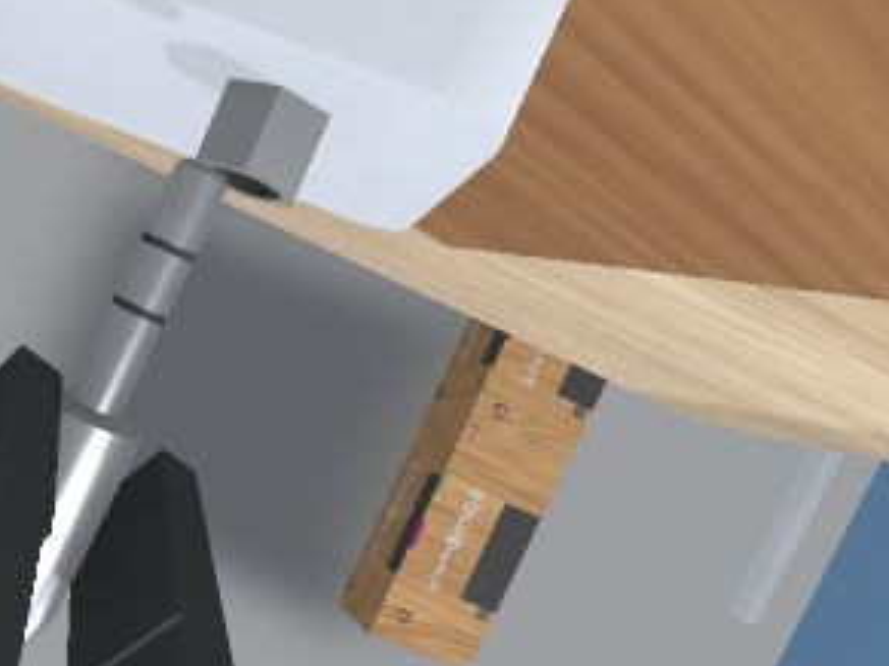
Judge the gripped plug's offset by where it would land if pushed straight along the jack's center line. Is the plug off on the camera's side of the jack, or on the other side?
the camera's side

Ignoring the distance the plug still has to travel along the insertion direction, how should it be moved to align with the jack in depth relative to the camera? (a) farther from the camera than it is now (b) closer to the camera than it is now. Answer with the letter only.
a

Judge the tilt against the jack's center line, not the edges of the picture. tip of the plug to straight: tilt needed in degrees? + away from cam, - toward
+7.2°

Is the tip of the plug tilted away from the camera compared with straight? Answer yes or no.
no

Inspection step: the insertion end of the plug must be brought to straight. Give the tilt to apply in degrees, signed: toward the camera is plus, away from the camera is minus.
-7.2°

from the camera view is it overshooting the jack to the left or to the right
to the left

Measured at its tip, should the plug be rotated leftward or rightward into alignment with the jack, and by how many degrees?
Leftward, 2.3°
